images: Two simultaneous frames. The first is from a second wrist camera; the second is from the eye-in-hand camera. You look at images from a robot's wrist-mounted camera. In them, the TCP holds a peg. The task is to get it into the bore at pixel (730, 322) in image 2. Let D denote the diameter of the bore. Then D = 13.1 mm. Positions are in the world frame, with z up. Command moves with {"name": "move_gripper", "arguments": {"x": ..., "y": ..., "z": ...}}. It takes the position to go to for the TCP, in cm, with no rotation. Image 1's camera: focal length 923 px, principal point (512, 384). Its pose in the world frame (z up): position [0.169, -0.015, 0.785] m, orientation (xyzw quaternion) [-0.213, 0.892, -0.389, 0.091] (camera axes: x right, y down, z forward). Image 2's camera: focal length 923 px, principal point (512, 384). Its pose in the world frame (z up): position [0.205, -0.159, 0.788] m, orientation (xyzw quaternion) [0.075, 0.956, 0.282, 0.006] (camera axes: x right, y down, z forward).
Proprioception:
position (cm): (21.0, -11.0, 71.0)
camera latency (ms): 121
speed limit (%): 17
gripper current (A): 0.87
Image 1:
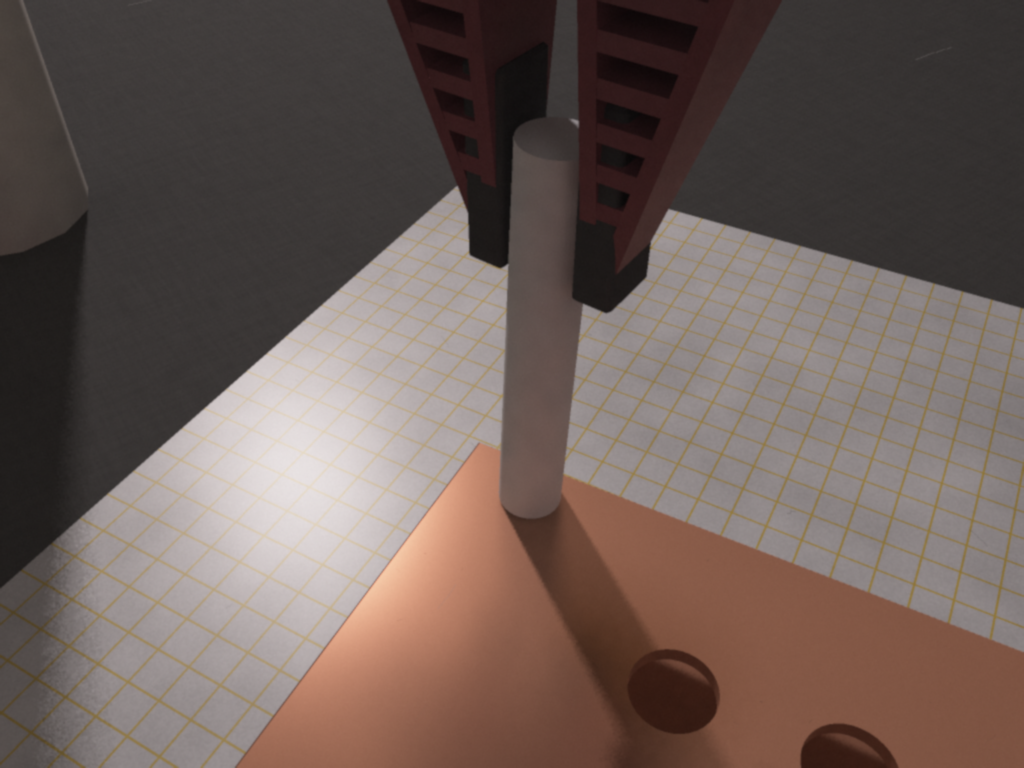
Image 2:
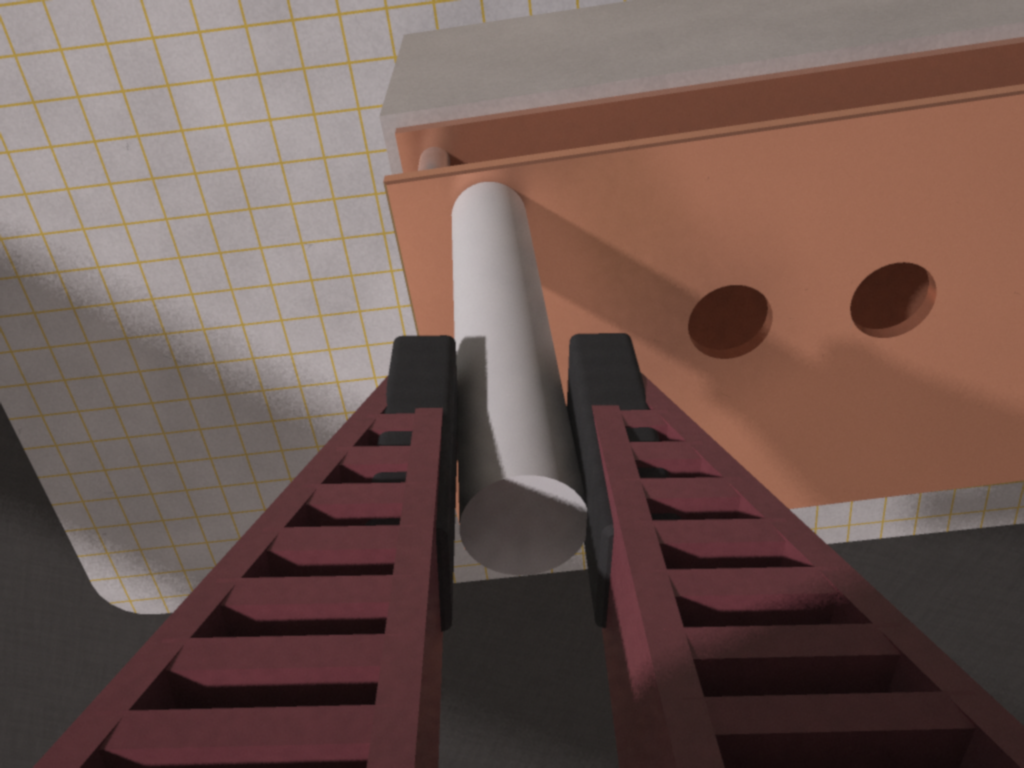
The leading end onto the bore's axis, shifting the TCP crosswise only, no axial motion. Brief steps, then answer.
Now at (21.0, -11.0, 71.0)
Move by (-3.4, 2.3, 0.0)
x: 21.0 - 3.4 = 17.6
y: -11.0 + 2.3 = -8.7
z: 71.0 + 0.0 = 71.0
=> {"name": "move_gripper", "arguments": {"x": 17.6, "y": -8.7, "z": 71.0}}

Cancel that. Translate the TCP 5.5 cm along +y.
{"name": "move_gripper", "arguments": {"x": 21.0, "y": -5.5, "z": 71.0}}

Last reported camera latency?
121 ms
